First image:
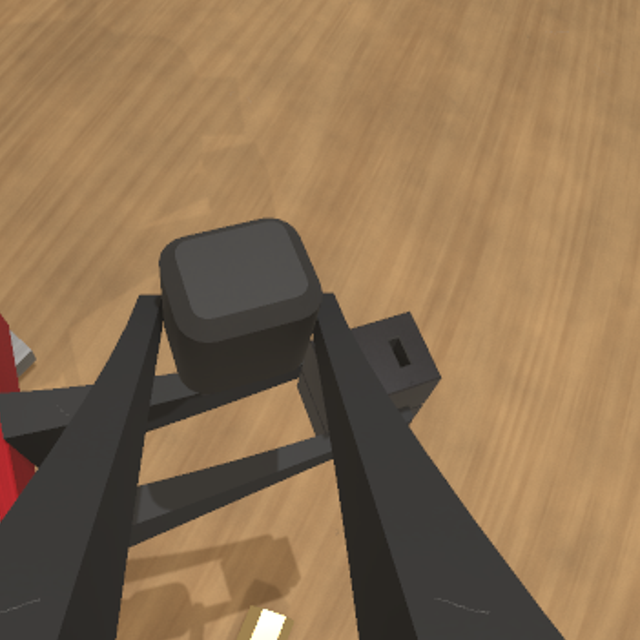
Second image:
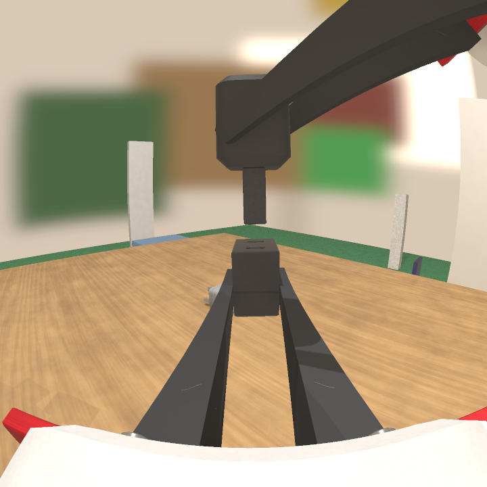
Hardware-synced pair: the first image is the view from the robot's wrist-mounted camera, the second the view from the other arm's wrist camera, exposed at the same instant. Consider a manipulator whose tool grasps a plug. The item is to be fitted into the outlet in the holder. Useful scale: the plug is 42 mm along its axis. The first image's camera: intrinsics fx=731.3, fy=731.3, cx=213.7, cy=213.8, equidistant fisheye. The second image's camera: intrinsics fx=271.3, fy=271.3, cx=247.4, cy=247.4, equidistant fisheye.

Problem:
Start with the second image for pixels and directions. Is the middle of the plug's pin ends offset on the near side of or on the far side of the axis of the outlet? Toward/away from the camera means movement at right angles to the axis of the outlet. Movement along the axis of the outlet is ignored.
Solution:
near side
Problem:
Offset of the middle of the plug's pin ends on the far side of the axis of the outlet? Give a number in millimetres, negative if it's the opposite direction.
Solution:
-37
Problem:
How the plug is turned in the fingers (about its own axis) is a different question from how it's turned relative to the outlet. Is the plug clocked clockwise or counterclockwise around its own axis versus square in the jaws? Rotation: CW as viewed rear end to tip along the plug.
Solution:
counterclockwise
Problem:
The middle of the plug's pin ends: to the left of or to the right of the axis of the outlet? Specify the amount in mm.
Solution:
0 mm
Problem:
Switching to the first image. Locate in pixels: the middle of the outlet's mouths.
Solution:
(376, 358)
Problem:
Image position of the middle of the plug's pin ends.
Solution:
(230, 375)
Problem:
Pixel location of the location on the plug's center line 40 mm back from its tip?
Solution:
(240, 275)
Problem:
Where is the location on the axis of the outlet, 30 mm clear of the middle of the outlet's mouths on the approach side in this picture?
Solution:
(405, 296)
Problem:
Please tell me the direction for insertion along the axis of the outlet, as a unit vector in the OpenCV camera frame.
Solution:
[-0.01, 0.60, 0.80]
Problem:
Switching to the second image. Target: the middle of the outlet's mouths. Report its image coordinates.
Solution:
(255, 244)
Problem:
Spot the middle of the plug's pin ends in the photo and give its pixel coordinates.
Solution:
(254, 221)
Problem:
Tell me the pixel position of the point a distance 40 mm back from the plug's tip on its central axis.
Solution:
(251, 93)
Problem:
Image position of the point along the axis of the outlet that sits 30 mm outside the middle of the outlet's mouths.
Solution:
(253, 177)
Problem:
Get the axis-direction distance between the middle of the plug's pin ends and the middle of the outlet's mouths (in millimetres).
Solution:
15 mm
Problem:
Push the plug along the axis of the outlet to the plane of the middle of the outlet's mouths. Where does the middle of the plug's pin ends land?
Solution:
(256, 269)
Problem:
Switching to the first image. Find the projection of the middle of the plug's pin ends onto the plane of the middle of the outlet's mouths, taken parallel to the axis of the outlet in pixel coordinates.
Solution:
(228, 402)
